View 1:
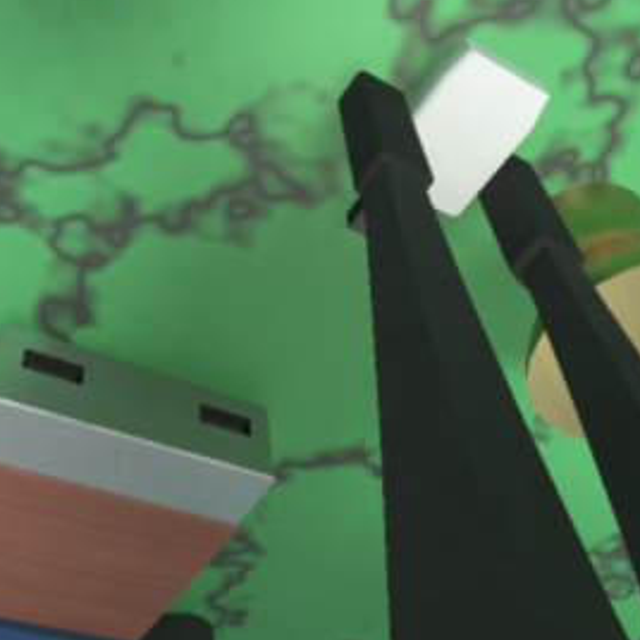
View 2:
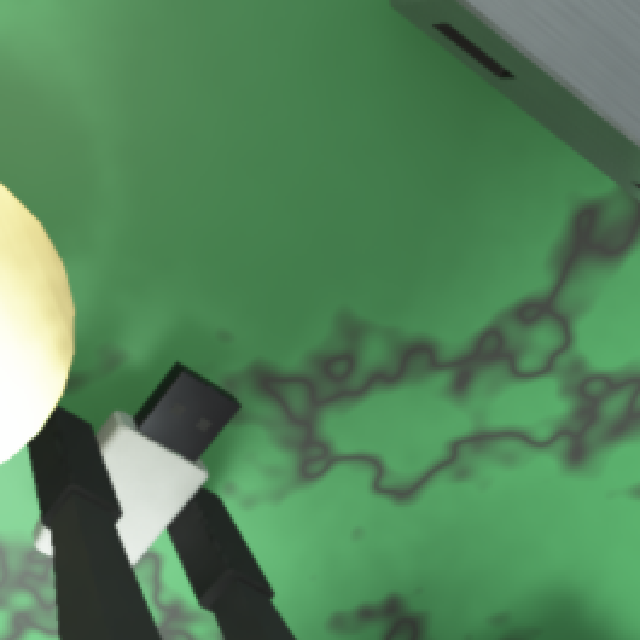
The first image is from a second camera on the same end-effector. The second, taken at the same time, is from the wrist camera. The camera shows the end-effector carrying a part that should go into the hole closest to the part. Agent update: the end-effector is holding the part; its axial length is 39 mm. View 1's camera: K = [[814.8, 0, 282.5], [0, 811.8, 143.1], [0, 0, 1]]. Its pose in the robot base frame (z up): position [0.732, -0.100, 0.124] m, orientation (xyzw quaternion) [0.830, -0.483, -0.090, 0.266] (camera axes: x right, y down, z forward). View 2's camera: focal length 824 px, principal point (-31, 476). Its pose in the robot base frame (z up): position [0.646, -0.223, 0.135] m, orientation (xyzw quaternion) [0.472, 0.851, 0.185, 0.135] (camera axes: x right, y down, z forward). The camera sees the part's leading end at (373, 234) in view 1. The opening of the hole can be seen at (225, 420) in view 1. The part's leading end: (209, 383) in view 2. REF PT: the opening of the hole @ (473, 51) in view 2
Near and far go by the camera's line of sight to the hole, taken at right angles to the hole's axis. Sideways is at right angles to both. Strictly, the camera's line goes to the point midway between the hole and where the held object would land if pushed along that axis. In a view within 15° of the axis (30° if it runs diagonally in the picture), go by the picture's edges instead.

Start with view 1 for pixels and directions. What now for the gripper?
Twist the part 5° counterclockwise, as seen from its back end. Then guide it straight in.
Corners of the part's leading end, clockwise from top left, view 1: (344, 214), (398, 241), (402, 255), (347, 228)
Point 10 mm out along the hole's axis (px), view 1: (249, 389)
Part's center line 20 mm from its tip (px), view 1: (439, 152)
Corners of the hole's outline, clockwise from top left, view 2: (430, 24), (447, 22), (517, 78), (498, 77)
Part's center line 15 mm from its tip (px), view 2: (152, 455)
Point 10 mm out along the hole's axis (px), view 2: (417, 121)
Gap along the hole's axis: 0.055 m
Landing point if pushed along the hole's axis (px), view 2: (473, 51)
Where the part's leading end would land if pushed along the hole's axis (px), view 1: (225, 420)

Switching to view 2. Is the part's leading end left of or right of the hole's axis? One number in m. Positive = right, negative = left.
0.000
